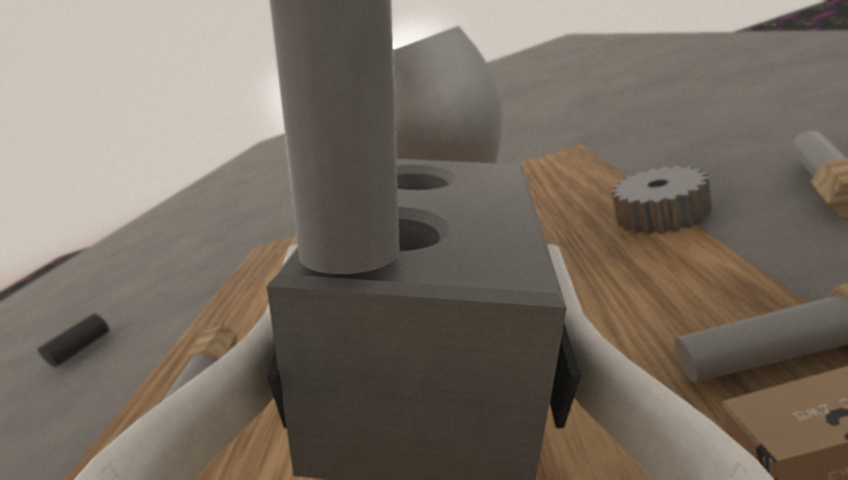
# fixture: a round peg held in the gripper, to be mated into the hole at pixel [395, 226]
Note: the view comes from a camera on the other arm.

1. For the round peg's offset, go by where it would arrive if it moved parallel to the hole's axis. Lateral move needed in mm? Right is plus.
6 mm
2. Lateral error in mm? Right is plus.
-6 mm
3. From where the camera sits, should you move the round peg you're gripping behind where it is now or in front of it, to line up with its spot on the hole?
Behind
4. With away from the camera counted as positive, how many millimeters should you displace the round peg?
11 mm
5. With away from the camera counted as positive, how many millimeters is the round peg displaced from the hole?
-11 mm
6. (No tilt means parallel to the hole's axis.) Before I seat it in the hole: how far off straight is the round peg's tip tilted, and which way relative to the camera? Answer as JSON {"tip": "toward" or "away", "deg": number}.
{"tip": "toward", "deg": 4}
